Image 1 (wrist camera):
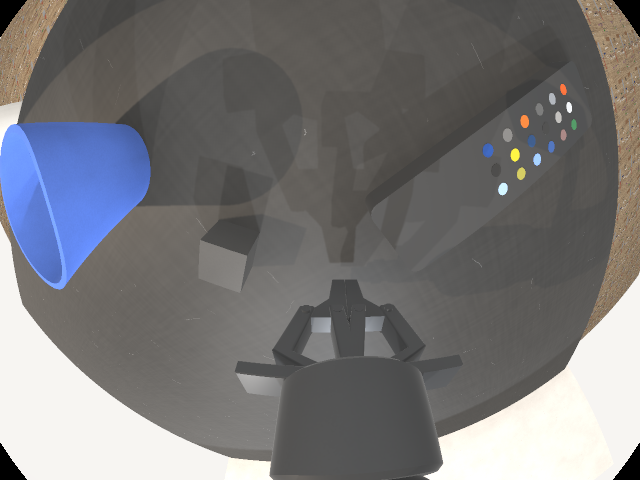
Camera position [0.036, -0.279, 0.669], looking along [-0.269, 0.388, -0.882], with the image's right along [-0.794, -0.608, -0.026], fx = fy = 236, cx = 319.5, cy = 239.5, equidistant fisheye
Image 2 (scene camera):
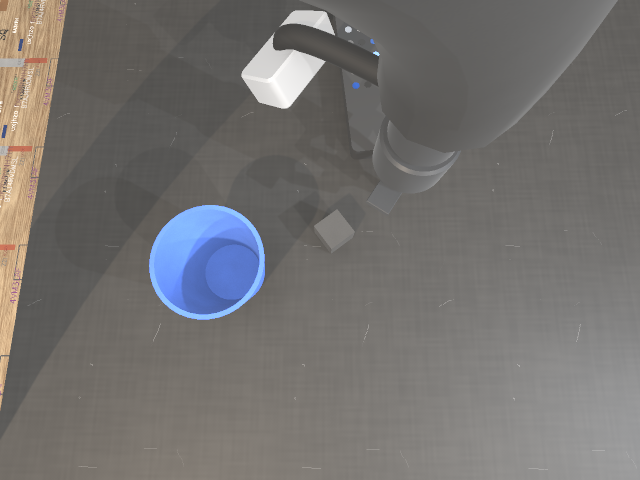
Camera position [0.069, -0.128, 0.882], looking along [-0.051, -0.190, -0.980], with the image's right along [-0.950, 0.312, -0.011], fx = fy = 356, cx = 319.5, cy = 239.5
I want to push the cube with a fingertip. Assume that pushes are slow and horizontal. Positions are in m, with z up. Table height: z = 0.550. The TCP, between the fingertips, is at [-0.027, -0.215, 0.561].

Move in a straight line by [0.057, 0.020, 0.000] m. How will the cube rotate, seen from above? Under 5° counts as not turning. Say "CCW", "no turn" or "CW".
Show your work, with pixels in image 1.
The push goes from [344, 286] to [245, 259].
In image 1, it goes mostly left.
The center of mass is at [228, 255].
The push's line passes through the center of mass.
Pushing left, through the center of mass, slides it with almost no turn.
Answer: no turn

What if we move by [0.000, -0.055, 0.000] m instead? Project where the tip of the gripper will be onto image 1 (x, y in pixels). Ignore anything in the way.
[411, 220]
